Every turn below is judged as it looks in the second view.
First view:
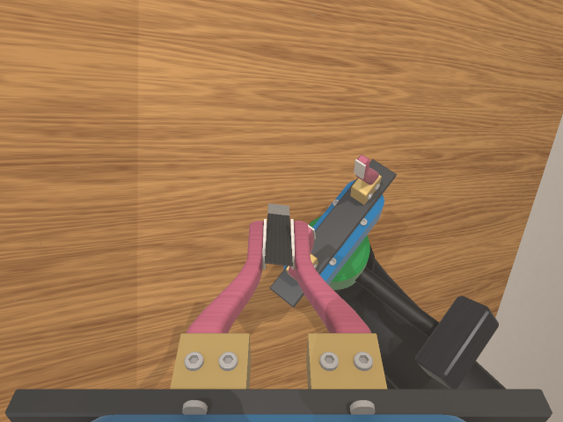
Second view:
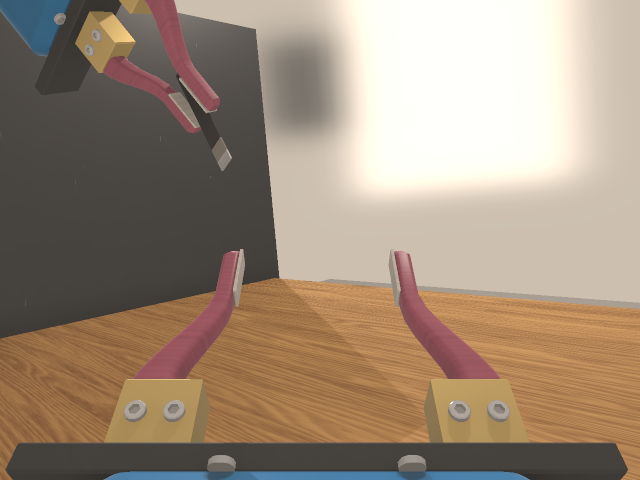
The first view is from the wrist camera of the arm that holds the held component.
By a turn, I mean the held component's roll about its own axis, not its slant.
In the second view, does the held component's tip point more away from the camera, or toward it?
toward
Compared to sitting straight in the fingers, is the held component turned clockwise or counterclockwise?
counterclockwise
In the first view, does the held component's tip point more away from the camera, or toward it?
away
